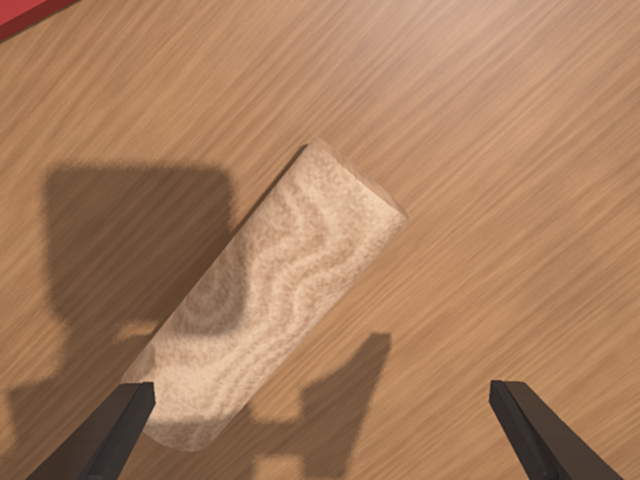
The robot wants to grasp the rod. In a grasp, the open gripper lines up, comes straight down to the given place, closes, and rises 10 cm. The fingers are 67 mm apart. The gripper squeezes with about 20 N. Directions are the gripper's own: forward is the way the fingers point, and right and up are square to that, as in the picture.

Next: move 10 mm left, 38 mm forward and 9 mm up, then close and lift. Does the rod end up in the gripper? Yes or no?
No

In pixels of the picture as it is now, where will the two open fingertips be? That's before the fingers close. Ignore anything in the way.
(156, 283) and (410, 282)

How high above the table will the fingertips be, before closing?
30 mm
